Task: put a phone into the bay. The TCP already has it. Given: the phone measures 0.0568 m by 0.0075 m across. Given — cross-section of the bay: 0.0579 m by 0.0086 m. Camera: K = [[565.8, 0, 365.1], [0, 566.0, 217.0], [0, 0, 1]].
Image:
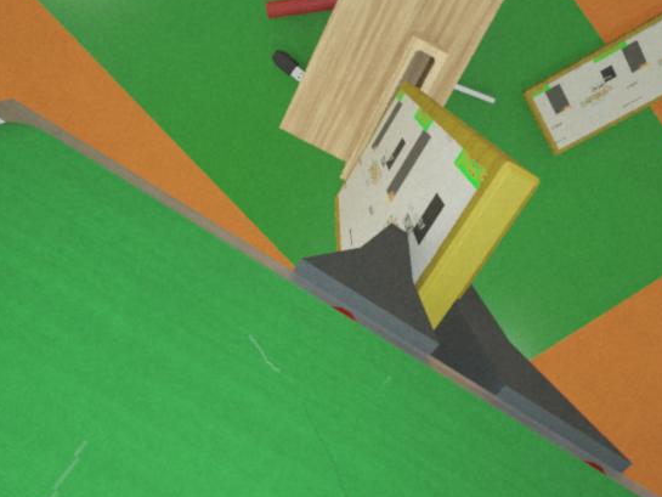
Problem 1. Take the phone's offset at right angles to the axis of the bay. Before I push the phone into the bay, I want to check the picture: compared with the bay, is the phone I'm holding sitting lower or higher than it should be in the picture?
lower
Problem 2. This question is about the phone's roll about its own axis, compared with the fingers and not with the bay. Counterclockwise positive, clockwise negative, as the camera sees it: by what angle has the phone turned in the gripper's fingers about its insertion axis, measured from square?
3°
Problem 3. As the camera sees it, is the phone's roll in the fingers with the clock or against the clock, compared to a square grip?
against the clock
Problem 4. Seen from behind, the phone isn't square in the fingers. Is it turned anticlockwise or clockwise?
anticlockwise
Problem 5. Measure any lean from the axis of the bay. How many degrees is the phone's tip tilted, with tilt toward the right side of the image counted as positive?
-8°
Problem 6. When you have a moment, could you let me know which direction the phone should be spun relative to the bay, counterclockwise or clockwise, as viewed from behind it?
Counterclockwise
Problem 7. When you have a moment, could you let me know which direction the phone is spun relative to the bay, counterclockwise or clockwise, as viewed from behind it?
Clockwise
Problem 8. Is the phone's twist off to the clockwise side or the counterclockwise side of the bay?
clockwise
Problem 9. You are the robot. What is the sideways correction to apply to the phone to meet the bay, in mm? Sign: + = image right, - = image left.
+6.6 mm
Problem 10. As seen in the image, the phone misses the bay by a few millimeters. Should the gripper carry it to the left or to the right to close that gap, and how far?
To the right, 6.6 mm
